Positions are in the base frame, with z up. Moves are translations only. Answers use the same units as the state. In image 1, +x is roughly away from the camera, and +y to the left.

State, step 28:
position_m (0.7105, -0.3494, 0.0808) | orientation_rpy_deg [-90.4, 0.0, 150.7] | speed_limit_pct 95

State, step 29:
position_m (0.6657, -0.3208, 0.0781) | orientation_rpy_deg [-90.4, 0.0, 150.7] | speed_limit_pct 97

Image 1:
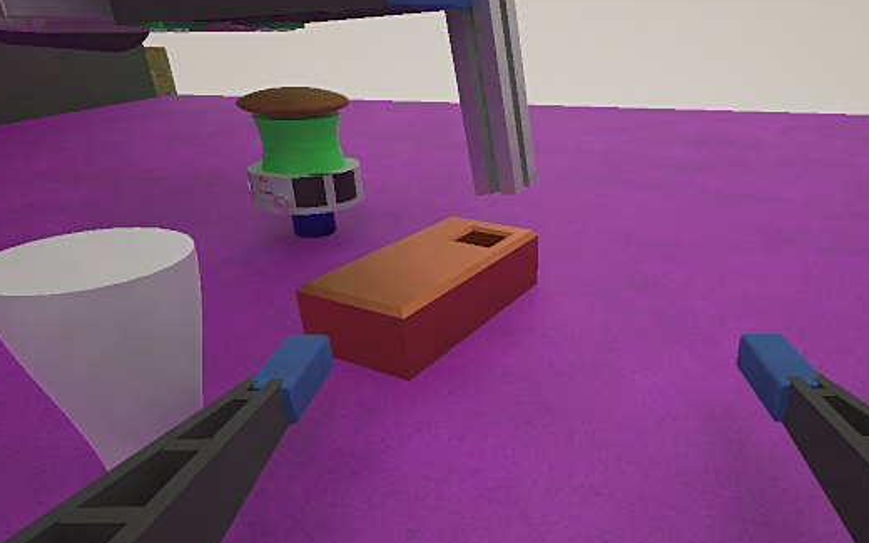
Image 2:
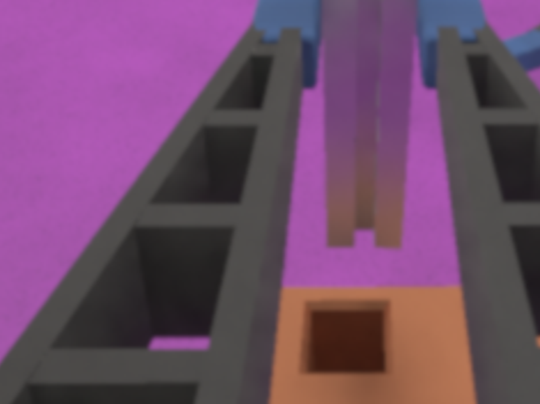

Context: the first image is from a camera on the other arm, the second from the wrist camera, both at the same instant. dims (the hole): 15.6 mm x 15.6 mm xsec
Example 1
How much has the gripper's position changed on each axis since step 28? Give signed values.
(-0.0448, 0.0286, -0.0027)
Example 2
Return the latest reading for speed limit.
97%
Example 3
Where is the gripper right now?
(0.6657, -0.3208, 0.0781)
